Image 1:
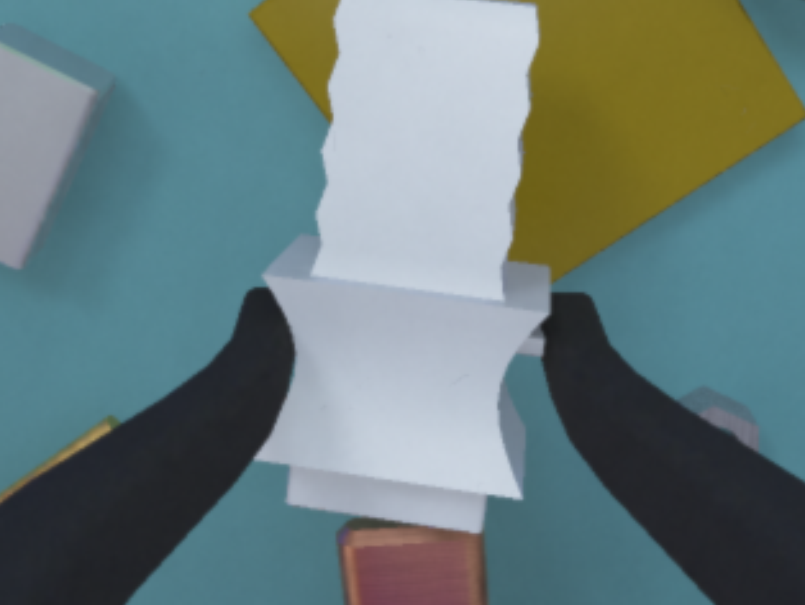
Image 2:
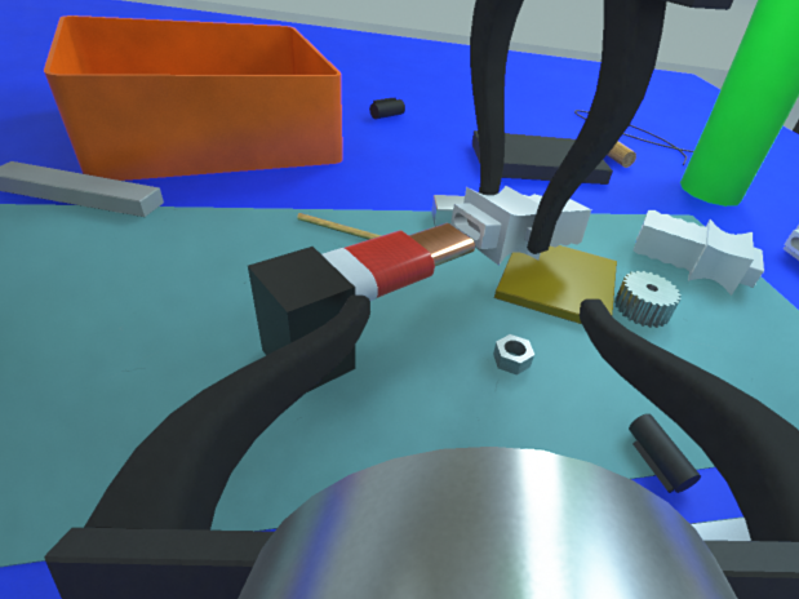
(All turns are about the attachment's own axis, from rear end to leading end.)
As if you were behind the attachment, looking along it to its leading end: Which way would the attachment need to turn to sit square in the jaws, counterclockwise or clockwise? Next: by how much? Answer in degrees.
6° counterclockwise

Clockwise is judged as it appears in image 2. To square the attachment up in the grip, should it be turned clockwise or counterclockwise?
clockwise

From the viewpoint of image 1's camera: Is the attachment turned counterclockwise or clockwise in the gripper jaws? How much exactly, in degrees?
6° clockwise
